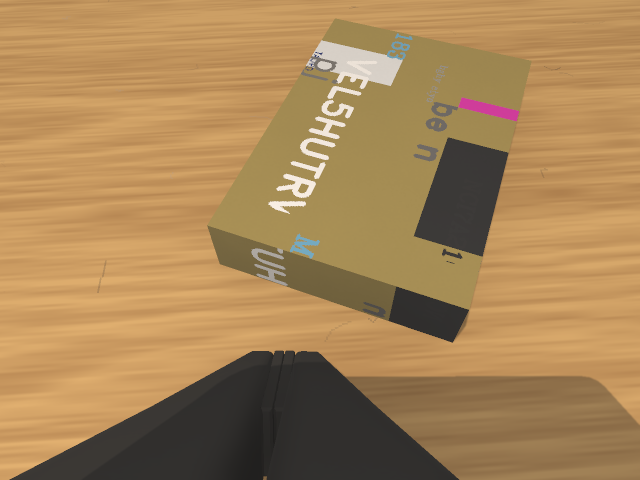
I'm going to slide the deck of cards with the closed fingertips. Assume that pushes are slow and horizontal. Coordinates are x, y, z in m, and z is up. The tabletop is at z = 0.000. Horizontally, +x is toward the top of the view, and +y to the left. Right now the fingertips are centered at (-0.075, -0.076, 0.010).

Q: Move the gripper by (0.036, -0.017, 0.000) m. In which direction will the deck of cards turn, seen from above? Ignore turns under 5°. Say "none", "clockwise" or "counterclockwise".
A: none

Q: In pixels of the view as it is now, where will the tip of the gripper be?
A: (354, 247)

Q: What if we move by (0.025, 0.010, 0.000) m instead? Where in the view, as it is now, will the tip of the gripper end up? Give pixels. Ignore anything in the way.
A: (250, 284)
